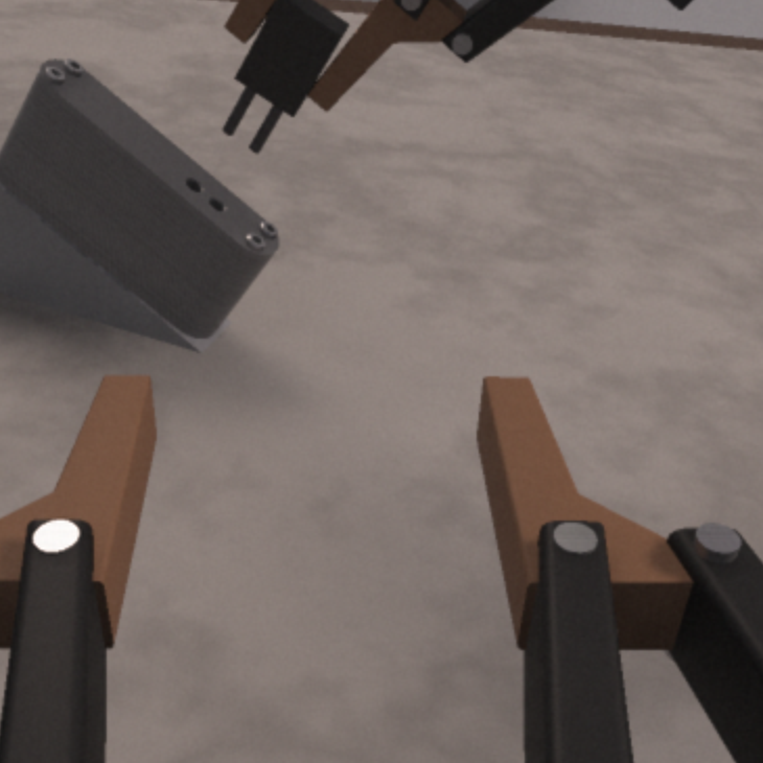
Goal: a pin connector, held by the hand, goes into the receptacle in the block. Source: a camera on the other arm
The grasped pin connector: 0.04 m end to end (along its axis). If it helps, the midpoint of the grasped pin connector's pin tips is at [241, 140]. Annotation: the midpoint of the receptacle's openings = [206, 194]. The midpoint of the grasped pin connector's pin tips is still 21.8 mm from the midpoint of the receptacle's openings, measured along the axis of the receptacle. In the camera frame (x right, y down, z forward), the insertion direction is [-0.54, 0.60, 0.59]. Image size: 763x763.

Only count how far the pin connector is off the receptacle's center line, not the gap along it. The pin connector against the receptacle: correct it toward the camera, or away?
away
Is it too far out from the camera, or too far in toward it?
Too far in toward the camera, 4.0 mm.
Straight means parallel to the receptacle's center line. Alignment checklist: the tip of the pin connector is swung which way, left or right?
right
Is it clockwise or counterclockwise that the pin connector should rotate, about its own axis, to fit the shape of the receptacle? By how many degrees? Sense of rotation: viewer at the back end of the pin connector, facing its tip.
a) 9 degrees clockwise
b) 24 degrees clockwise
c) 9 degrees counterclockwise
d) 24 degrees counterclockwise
a
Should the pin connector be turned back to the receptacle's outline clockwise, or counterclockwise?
clockwise
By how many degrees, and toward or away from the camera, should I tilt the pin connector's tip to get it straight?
3 degrees, toward the camera.
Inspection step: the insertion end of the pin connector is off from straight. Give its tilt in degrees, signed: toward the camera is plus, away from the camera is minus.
-3°
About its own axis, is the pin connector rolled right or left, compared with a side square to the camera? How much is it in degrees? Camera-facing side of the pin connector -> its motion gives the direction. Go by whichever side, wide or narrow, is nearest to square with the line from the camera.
3 degrees left
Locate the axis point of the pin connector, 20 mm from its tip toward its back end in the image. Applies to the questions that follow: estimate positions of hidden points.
[276, 78]
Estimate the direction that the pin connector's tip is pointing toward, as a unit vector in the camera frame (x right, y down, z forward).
[-0.48, 0.60, 0.63]
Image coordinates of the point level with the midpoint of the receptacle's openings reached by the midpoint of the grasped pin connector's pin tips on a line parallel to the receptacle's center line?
[201, 200]
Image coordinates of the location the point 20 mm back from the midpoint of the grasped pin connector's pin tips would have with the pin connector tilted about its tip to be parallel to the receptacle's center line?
[281, 79]
